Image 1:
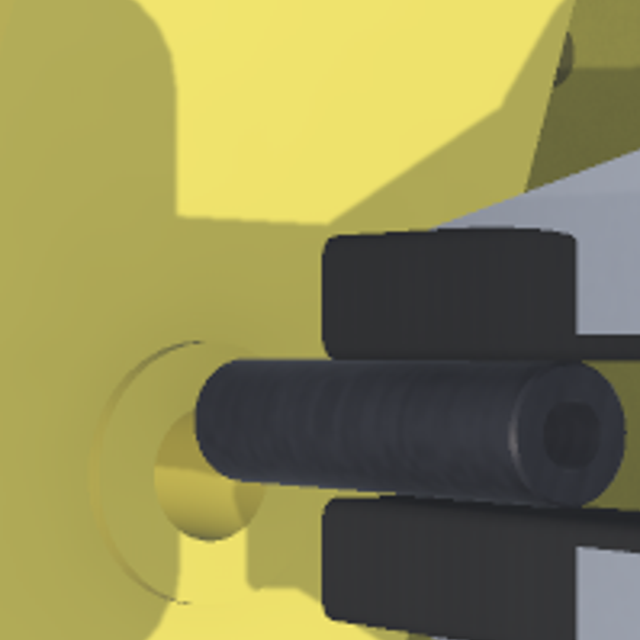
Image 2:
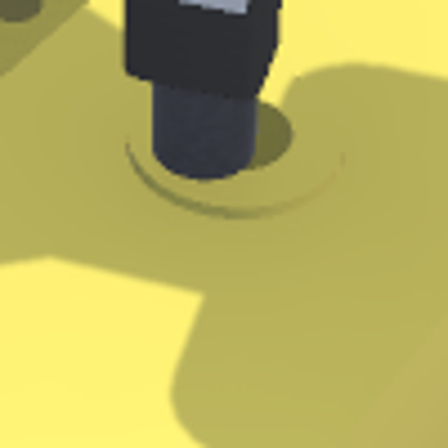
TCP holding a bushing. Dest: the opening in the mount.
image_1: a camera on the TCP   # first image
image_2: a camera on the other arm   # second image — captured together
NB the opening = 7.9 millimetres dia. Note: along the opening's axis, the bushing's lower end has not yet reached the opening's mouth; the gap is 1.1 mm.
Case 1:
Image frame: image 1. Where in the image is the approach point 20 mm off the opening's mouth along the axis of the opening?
(463, 493)
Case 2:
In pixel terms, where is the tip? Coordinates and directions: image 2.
(203, 145)
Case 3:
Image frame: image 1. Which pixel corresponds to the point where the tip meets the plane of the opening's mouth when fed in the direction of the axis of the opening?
(234, 419)
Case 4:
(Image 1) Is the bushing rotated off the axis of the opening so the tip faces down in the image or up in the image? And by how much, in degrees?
0.0°
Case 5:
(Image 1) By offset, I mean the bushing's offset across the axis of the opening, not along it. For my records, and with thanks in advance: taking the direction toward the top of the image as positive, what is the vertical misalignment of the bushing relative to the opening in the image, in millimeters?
+3 mm
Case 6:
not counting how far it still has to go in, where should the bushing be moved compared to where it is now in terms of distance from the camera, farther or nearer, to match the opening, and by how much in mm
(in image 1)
nearer, 1 mm
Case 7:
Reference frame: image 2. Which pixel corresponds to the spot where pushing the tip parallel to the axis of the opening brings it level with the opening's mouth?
(203, 156)
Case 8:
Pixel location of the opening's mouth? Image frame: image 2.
(236, 132)
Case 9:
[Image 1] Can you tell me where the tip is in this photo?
(246, 420)
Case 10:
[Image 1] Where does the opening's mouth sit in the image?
(211, 473)
